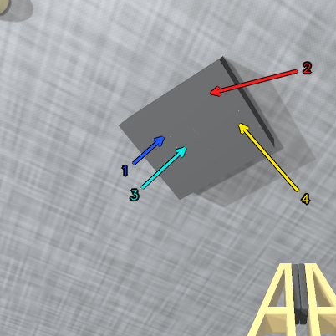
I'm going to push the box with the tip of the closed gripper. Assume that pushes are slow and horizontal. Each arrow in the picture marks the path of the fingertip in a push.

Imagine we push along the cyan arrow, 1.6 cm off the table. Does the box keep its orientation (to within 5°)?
Yes
